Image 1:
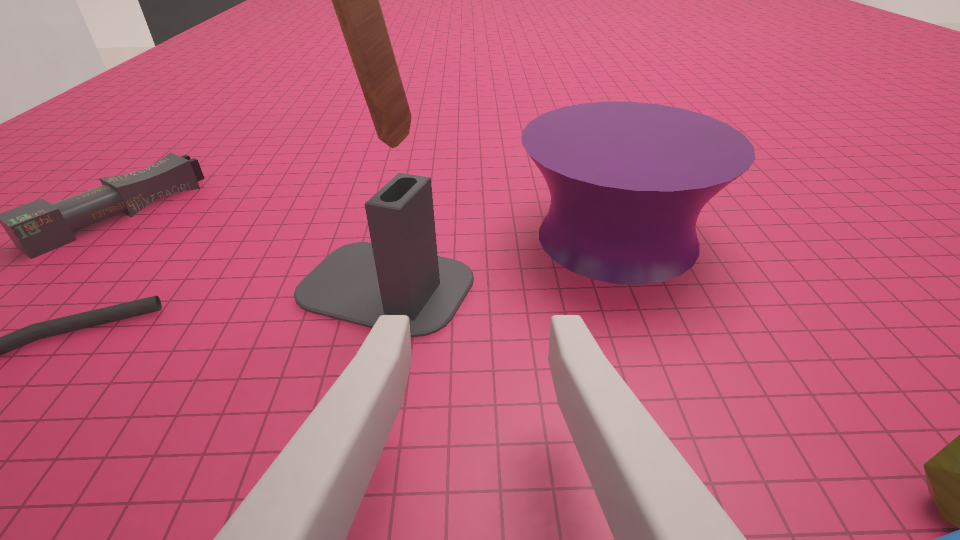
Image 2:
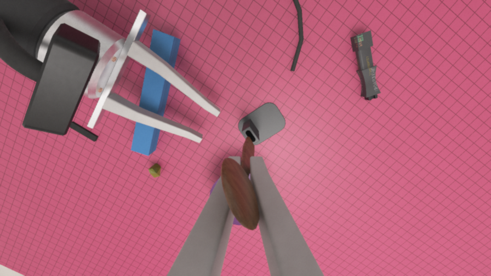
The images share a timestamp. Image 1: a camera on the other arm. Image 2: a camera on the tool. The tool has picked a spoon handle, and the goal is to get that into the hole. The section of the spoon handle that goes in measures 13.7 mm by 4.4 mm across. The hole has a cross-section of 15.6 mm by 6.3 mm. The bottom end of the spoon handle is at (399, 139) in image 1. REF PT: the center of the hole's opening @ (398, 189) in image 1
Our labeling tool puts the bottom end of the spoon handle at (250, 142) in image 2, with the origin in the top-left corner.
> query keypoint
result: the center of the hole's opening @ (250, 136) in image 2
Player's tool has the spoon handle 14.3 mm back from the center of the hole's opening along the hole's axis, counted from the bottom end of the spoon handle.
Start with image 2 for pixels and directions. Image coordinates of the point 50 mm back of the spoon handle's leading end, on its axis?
(248, 150)

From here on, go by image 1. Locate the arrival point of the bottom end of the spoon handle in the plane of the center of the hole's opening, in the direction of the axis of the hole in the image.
(405, 186)

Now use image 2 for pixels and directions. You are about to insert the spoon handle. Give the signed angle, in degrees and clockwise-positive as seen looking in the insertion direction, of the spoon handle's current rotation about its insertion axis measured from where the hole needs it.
+4°

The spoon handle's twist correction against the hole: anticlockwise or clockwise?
The twist correction is anticlockwise.

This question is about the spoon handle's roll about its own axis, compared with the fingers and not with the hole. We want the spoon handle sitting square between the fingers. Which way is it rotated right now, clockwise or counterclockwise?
Right now it's rotated counterclockwise, by 30°.

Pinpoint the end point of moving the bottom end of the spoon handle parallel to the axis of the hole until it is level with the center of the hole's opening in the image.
(250, 138)

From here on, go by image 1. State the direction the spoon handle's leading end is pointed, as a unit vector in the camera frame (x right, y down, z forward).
[0.17, 0.72, 0.68]

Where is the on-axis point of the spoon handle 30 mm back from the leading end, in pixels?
(363, 25)

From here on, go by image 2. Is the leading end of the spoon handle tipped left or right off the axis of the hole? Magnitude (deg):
right, 1 degree

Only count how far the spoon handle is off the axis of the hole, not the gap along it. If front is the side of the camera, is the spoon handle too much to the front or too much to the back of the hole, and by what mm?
Too much to the back, 2 mm.

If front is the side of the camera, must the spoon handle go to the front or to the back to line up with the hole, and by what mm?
To the front, 2 mm.

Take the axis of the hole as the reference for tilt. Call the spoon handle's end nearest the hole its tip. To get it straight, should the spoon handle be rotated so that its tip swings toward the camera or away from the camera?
Toward the camera

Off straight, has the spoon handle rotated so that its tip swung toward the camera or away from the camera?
Away from the camera

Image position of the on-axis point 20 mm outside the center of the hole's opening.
(250, 141)

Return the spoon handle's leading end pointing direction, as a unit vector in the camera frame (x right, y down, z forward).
[0.05, -0.12, 0.99]

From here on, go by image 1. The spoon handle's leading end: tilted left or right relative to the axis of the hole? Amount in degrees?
right, 10 degrees

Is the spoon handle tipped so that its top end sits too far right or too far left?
left

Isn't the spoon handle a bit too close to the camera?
No

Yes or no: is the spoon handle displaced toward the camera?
No

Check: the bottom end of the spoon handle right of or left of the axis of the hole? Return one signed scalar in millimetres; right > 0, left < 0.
2

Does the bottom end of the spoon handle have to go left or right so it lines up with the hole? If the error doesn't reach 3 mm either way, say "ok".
ok
